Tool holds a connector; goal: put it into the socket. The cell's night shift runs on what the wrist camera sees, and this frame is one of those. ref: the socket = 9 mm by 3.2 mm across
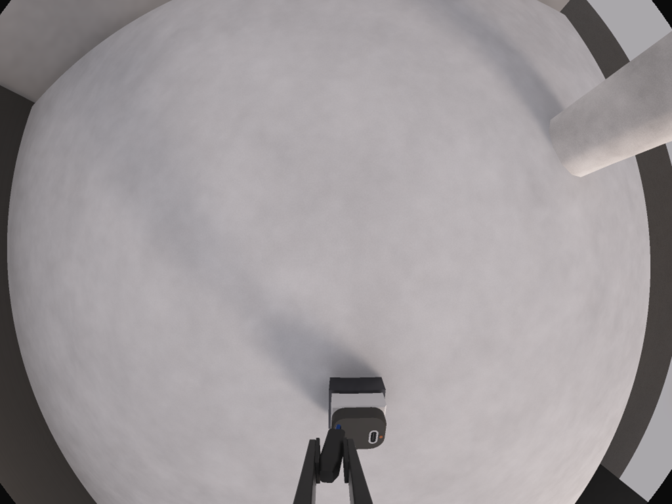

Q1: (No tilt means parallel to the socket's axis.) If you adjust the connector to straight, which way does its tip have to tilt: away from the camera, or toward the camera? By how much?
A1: Toward the camera, 4.5 degrees

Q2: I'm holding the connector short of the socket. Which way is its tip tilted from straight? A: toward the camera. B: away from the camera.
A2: B

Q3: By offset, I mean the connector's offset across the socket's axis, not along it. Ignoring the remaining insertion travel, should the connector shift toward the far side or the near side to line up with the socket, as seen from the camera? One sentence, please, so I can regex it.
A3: It should shift toward the far side.

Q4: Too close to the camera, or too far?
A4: Too close.

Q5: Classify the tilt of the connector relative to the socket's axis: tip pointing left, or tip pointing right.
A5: right

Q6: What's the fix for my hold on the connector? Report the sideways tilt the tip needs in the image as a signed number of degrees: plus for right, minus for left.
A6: -6.8°
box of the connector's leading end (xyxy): [336, 424, 341, 436]
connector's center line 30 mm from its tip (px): (329, 467)
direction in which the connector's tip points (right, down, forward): [0.16, 0.09, 0.98]
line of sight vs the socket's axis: 42.1°
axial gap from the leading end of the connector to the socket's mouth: 9.8 mm
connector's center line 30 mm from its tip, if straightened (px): (338, 470)
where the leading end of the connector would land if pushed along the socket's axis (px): (338, 419)
